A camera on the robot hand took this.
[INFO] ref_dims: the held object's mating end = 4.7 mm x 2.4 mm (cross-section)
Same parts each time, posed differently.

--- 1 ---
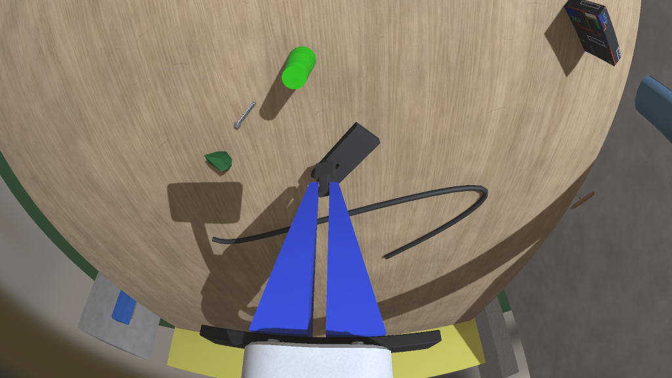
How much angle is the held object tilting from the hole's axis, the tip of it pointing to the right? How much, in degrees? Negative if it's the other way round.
1

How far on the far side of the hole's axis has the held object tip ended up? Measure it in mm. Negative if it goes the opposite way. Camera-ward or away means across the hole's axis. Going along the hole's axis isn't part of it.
-6

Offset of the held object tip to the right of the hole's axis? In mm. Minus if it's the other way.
-9

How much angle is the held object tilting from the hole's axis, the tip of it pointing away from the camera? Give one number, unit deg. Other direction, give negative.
-2
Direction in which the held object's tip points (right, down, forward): [0.00, -0.71, 0.70]

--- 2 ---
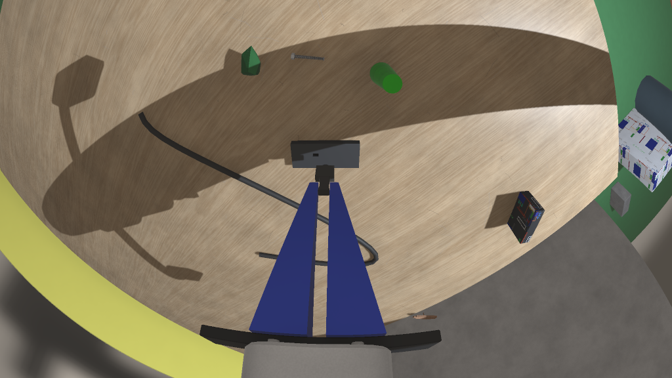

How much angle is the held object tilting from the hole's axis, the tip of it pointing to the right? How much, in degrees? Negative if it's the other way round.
0

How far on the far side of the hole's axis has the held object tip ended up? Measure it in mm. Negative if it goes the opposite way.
-2

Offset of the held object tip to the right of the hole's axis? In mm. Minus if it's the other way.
9

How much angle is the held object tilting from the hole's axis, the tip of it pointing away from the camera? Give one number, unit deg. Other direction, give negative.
-1
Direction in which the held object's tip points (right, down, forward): [0.00, -0.60, 0.80]

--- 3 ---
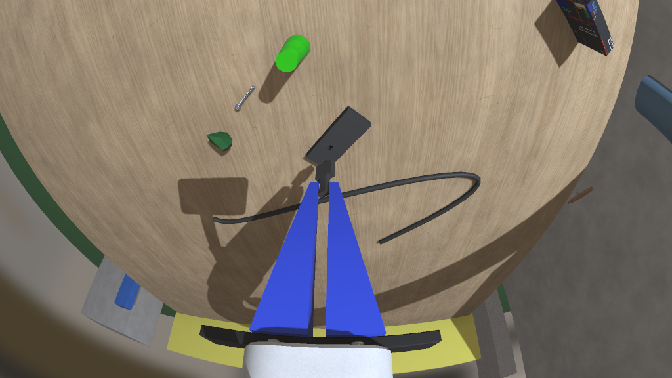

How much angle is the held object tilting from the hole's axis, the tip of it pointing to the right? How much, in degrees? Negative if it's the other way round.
0

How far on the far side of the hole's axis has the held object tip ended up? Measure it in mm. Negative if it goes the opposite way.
0

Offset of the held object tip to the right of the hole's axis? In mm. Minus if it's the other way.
-3

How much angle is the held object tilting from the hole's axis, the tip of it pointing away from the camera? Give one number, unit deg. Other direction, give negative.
0
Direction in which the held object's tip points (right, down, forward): [0.01, -0.70, 0.71]

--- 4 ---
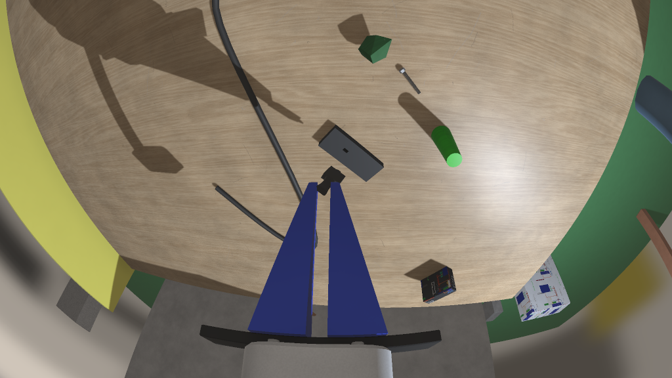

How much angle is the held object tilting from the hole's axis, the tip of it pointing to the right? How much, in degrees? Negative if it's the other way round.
15

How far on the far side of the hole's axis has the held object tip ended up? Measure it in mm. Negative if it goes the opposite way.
2

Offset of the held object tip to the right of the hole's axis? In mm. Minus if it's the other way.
-3

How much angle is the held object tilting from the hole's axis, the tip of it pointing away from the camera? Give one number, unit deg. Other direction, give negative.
12
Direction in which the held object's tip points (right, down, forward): [0.33, -0.43, 0.84]

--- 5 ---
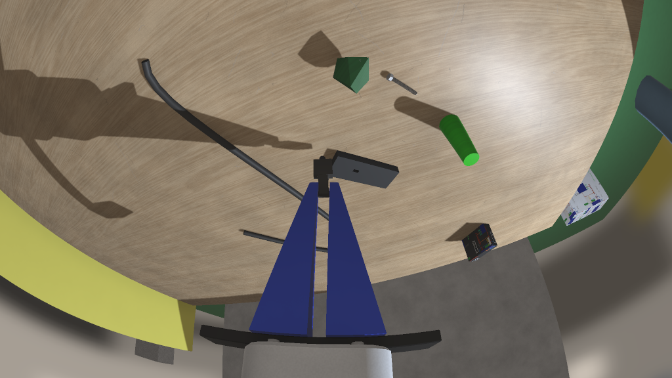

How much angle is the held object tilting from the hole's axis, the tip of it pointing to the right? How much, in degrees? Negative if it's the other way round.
1

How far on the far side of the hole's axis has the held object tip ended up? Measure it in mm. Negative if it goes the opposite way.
-22

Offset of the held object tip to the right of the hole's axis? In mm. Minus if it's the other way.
-26

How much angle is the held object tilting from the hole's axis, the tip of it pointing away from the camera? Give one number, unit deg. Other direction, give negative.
-3
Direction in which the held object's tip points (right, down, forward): [-0.06, -0.81, 0.58]

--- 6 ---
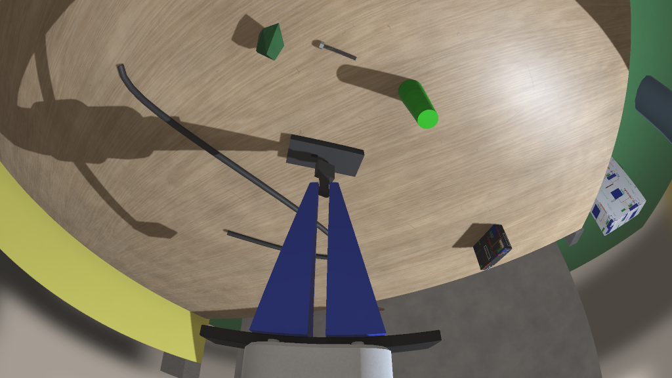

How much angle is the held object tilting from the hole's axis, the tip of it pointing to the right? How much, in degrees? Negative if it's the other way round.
0

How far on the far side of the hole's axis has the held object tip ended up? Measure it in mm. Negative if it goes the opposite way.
3

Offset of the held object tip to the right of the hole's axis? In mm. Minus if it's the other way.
9

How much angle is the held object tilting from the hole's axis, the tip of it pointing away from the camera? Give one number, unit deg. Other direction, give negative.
0
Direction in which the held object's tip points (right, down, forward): [0.00, -0.71, 0.70]

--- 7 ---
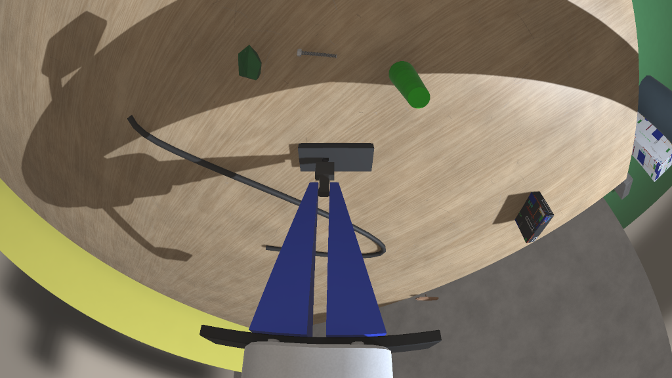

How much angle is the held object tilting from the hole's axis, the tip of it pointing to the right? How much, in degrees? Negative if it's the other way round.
0

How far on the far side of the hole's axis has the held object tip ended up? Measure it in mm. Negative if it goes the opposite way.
0

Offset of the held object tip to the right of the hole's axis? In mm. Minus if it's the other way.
0

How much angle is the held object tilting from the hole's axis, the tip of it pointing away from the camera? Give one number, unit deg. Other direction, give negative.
0
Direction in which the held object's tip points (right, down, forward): [0.00, -0.71, 0.70]

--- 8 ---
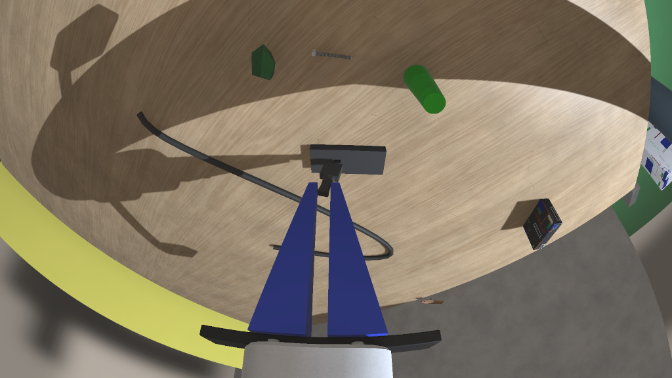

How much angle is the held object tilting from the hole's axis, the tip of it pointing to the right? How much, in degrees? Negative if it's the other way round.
11

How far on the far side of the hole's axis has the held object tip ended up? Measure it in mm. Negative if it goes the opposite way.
0

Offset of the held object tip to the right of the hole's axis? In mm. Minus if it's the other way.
-1

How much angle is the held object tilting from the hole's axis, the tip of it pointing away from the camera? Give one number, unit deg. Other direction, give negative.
0
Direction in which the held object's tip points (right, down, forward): [0.24, -0.69, 0.69]
